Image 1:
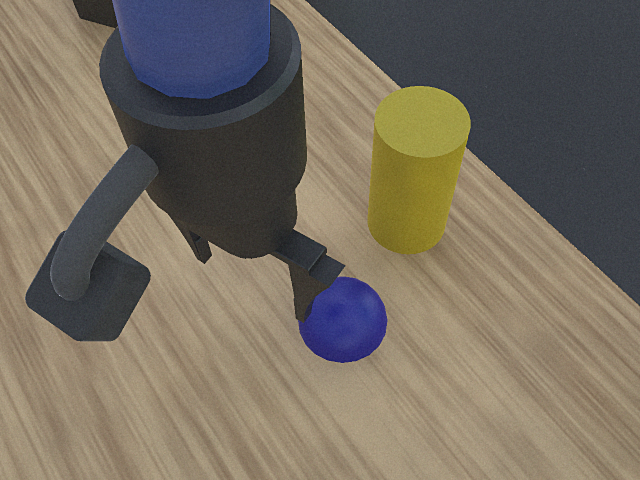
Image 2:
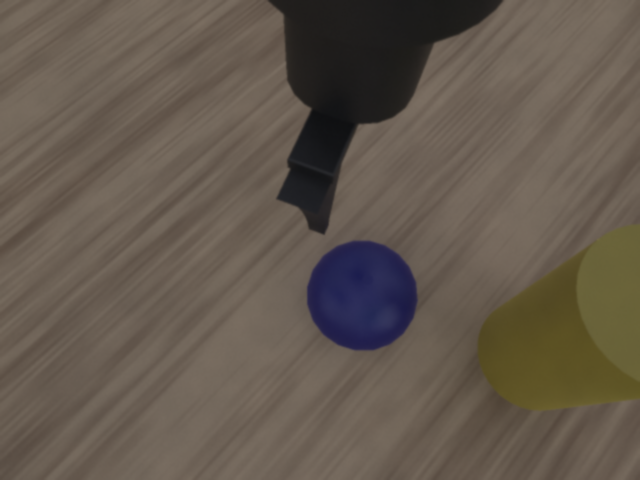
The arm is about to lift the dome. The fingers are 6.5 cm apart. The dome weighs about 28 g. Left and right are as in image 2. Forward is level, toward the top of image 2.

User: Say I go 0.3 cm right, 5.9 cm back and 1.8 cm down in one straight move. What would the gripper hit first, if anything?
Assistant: Nothing
